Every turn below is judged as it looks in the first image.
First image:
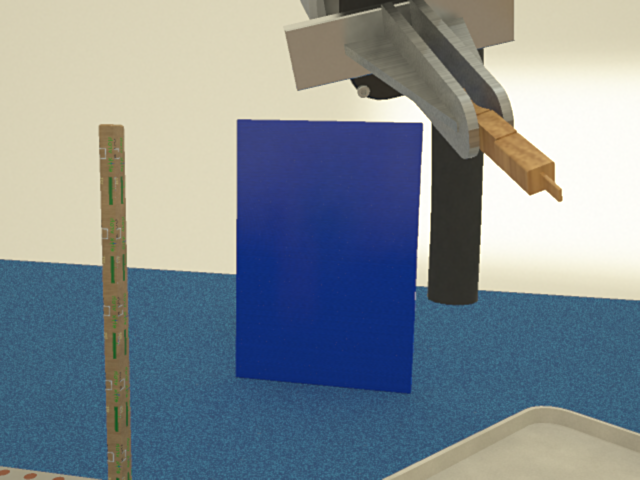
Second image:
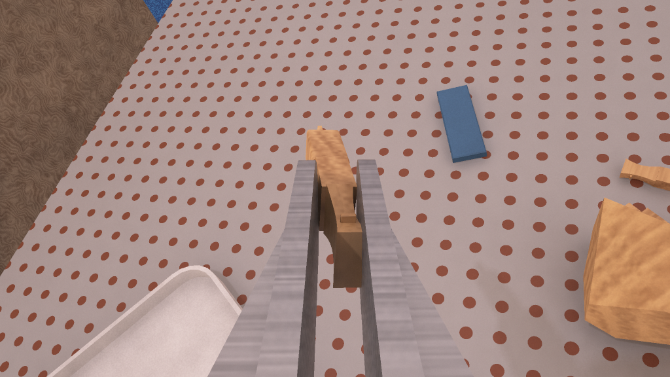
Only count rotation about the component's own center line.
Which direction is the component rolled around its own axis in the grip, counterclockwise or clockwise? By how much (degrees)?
counterclockwise, 5°
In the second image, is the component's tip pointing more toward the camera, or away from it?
away
